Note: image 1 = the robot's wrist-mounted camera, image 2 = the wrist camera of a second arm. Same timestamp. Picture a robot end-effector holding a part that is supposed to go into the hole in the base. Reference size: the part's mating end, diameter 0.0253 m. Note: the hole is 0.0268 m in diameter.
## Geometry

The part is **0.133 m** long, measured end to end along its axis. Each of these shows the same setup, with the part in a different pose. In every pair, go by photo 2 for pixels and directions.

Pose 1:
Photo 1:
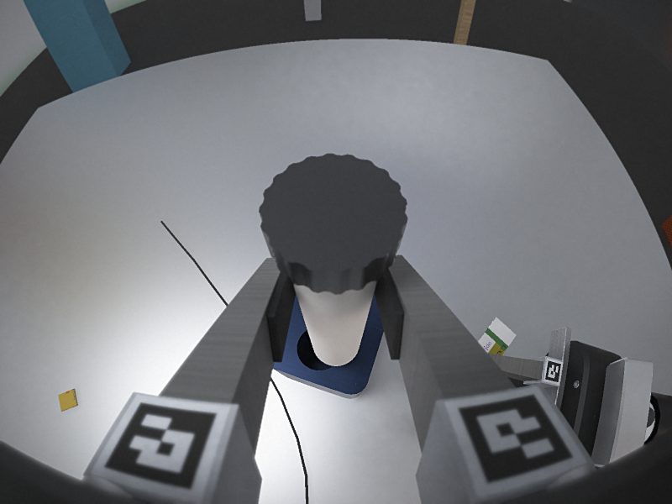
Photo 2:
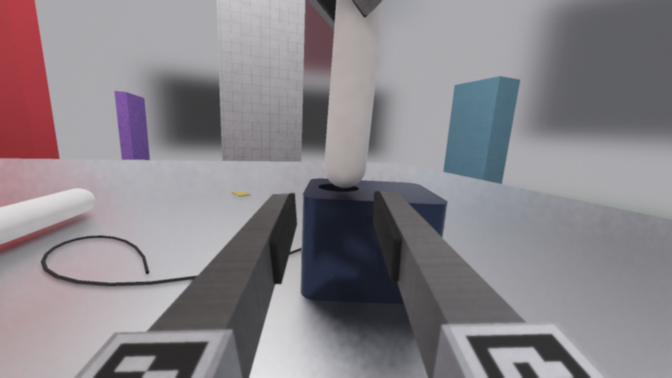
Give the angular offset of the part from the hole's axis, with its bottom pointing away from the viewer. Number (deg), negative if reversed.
0.9
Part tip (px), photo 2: (343, 187)

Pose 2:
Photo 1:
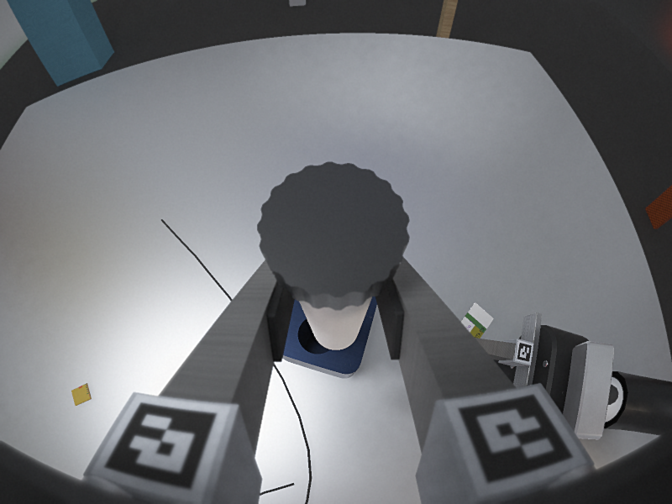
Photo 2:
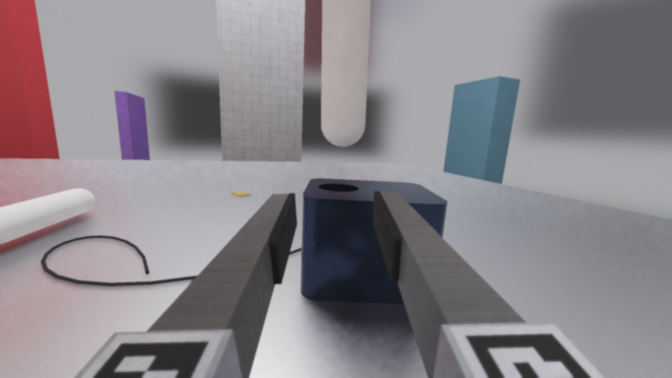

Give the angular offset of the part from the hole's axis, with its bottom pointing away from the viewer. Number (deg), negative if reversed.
0.4
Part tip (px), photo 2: (342, 146)

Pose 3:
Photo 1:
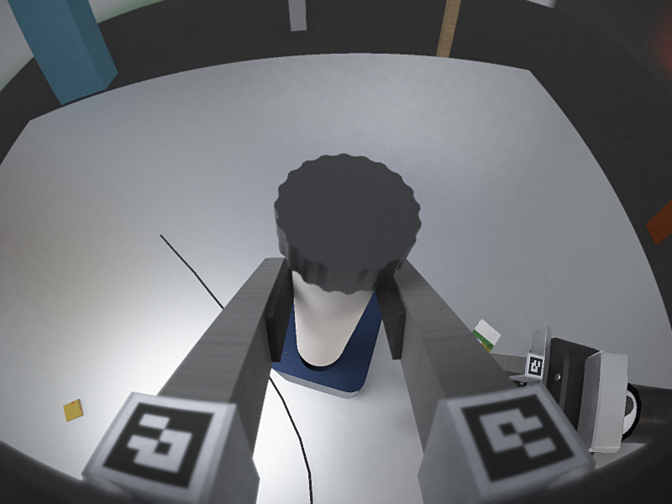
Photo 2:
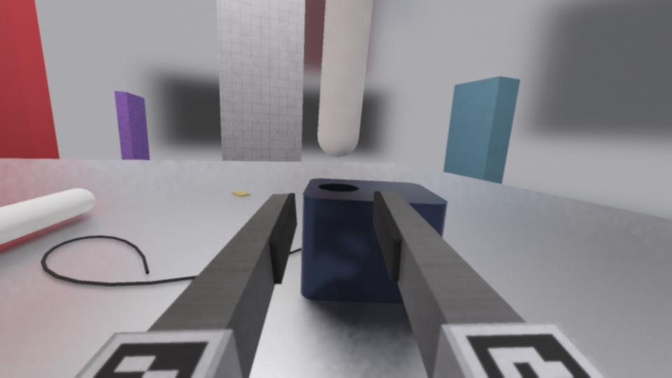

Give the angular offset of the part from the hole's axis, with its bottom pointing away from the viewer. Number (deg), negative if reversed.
5.4
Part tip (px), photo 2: (336, 156)

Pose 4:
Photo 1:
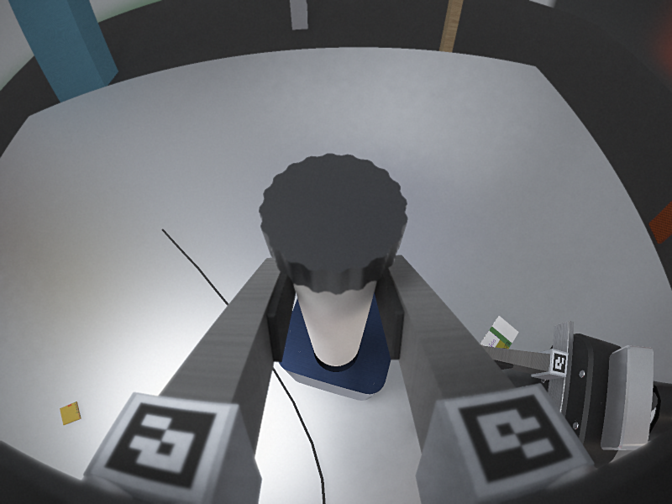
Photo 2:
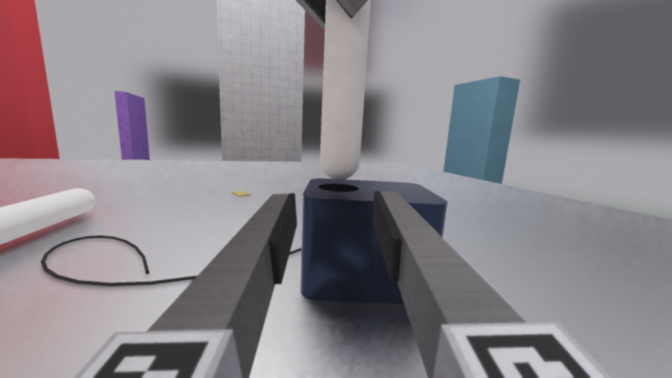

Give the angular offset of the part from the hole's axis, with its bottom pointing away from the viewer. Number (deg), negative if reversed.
0.0
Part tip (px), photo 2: (339, 179)

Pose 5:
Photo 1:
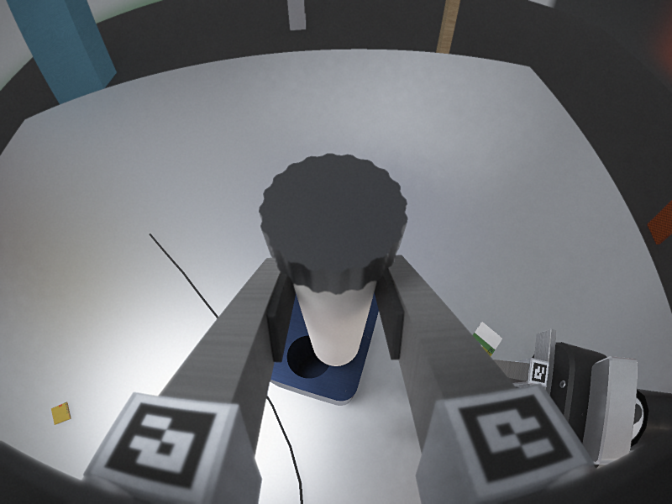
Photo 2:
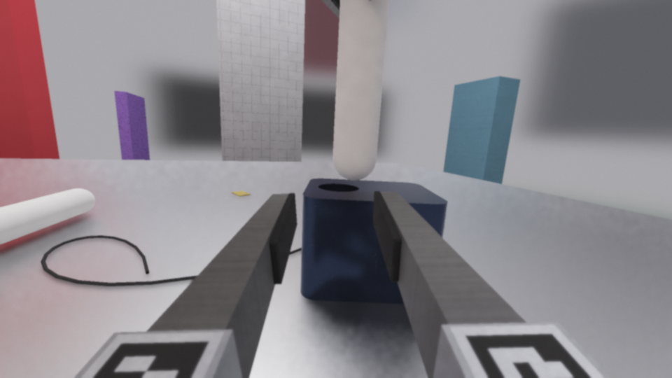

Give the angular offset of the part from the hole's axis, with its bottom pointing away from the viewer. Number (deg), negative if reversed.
0.0
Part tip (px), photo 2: (353, 179)
